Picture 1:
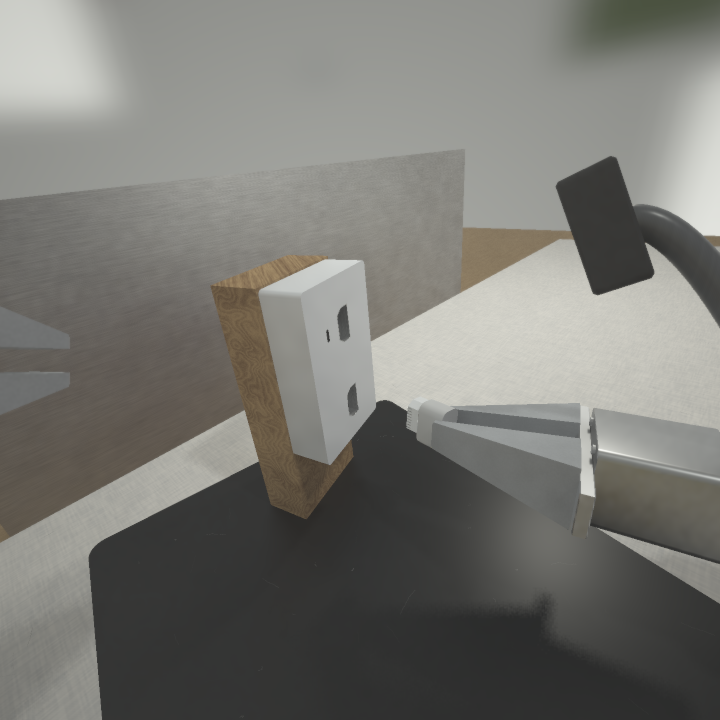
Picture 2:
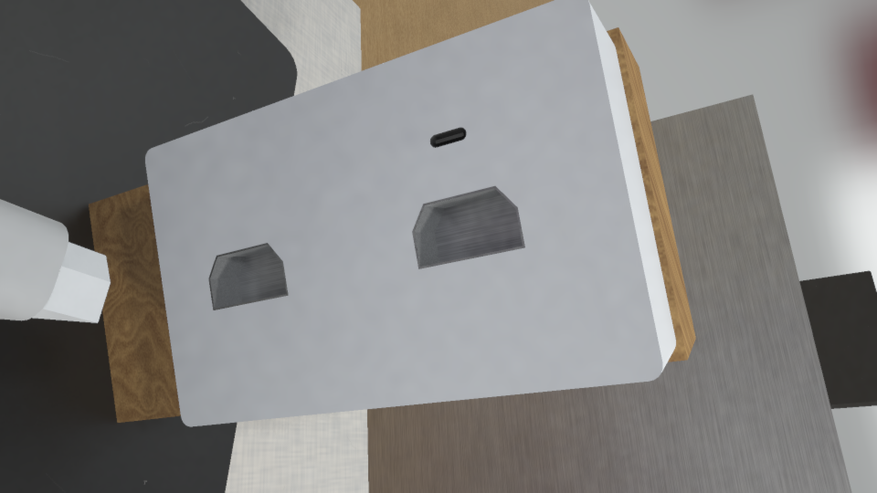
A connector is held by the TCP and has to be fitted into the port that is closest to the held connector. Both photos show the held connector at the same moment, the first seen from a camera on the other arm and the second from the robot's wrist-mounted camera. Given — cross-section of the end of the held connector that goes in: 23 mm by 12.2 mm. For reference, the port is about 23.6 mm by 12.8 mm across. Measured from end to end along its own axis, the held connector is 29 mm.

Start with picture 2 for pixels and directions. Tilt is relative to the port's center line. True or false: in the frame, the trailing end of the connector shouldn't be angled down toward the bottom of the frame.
False
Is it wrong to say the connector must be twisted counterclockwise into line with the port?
No
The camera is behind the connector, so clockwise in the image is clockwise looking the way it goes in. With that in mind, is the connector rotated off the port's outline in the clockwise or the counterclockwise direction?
It's rotated off in the clockwise direction.
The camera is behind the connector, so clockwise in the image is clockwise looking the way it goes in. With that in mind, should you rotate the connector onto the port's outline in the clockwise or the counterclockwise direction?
Rotate it in the counterclockwise direction.
